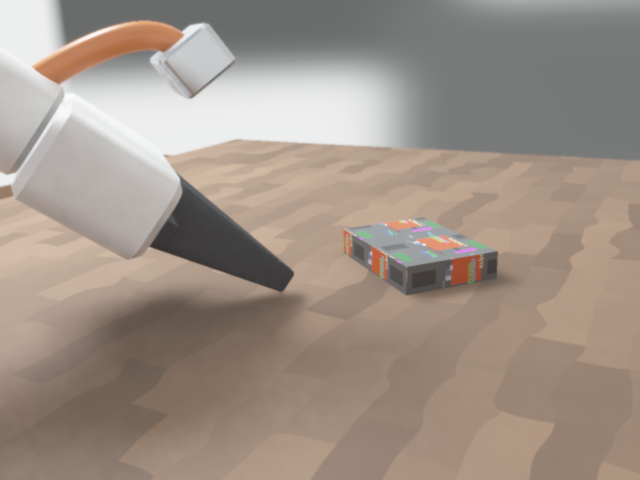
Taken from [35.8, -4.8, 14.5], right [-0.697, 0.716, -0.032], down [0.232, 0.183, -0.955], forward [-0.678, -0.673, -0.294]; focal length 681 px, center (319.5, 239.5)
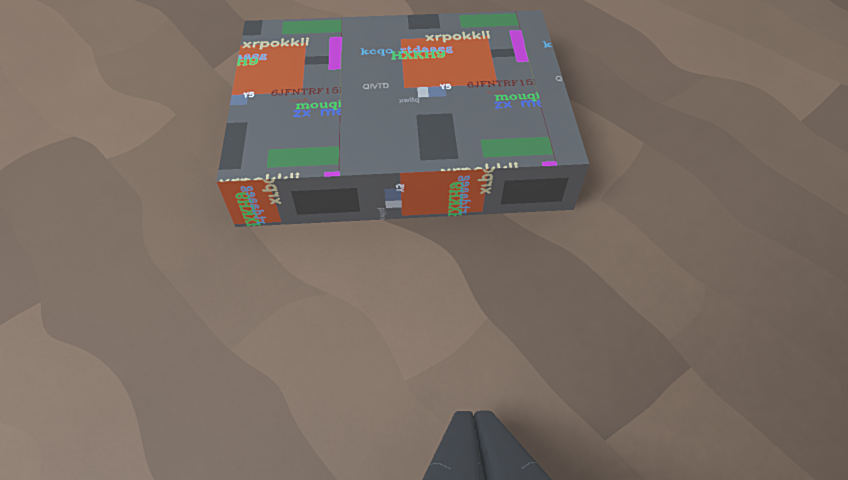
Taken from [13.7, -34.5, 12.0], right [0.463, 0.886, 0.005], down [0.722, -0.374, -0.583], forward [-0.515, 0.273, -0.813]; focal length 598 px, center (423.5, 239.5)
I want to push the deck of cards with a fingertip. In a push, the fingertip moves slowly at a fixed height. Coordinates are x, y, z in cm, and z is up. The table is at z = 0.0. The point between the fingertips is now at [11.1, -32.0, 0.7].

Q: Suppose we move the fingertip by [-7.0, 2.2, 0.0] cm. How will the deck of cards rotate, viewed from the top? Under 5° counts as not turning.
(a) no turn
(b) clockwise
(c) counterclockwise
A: a

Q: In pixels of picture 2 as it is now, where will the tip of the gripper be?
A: [409, 158]

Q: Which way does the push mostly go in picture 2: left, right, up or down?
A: up

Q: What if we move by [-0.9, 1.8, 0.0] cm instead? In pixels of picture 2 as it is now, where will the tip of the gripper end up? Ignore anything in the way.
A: [526, 357]
